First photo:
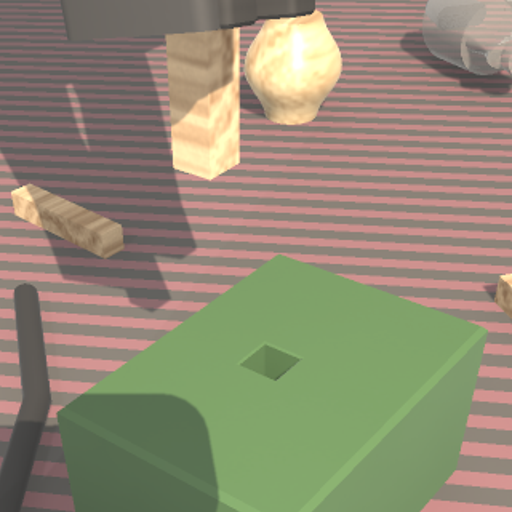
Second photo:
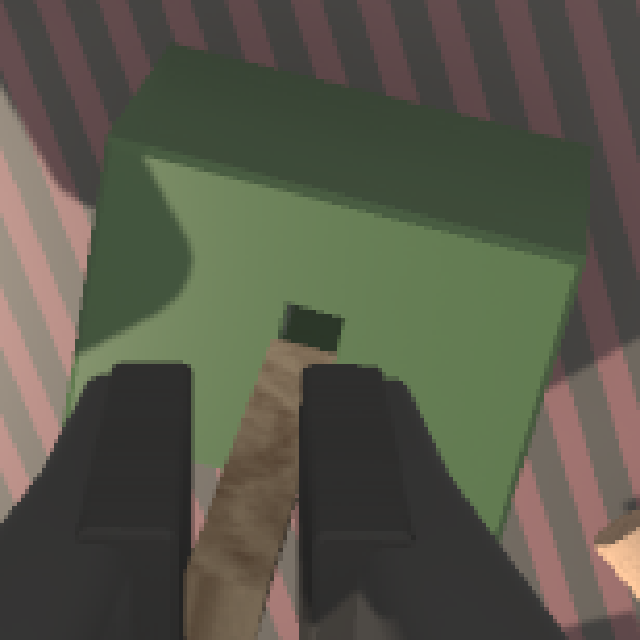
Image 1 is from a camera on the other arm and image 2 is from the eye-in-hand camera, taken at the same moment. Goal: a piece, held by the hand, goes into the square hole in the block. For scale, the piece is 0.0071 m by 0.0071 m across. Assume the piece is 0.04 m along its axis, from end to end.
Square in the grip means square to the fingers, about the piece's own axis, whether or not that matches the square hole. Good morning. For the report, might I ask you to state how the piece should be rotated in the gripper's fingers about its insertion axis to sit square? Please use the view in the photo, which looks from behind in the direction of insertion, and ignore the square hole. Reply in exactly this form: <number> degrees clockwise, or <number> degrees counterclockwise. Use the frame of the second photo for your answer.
9 degrees counterclockwise
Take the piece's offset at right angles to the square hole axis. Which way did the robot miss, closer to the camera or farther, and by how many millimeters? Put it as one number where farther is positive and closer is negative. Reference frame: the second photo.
-13 mm
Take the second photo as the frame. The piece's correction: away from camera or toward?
Away from the camera.
